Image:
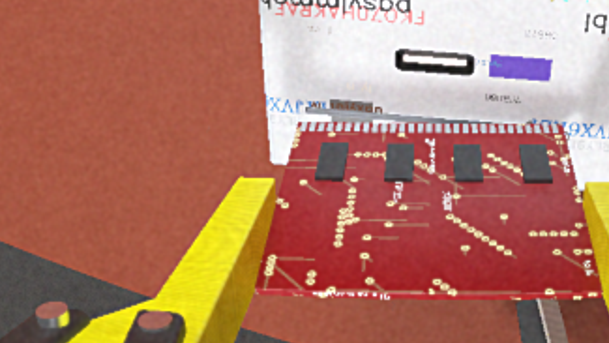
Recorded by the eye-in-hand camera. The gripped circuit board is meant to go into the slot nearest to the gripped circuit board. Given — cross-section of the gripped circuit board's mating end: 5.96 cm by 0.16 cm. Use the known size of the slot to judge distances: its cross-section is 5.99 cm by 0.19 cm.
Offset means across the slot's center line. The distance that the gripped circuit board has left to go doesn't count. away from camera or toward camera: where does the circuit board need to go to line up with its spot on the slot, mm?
away from camera, 2 mm
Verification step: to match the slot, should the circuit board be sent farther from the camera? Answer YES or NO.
YES
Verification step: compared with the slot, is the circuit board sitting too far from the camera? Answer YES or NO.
NO
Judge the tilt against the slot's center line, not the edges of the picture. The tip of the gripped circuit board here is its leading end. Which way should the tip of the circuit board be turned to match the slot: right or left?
Right
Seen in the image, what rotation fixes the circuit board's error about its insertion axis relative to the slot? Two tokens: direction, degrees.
clockwise 2
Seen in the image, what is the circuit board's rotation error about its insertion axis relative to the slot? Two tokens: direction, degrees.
anticlockwise 2
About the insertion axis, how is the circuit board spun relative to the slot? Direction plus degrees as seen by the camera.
CCW 2°
